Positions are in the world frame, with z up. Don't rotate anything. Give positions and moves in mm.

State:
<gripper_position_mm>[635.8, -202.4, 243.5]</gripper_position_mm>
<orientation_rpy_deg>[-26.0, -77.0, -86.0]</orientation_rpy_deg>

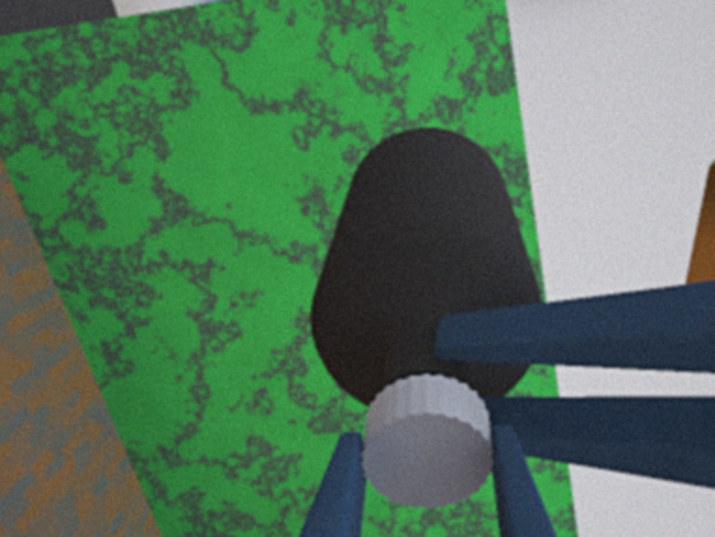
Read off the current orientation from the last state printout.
[-26.0, -77.0, -86.0]
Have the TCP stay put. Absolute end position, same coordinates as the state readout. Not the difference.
[635.8, -202.4, 243.5]
